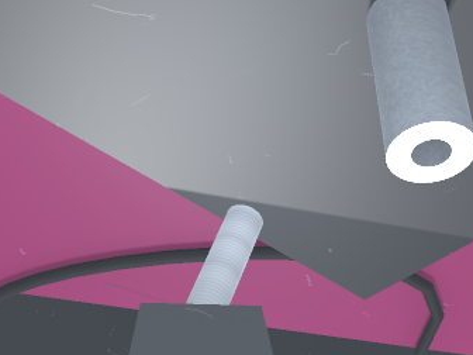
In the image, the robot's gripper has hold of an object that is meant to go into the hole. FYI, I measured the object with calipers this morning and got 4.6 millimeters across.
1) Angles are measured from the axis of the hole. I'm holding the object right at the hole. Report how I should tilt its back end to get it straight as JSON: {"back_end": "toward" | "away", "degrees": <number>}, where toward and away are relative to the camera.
{"back_end": "away", "degrees": 8}
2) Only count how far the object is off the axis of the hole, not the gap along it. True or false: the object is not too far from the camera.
True
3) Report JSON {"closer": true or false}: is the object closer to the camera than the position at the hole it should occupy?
{"closer": true}
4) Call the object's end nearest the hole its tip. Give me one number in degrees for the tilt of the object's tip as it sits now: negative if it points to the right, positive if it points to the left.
-18°
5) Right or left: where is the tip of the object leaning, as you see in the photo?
right
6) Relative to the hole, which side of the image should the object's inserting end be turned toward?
Left
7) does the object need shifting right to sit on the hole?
yes
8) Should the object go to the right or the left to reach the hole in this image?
The right
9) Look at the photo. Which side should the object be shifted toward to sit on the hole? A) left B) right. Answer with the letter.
B
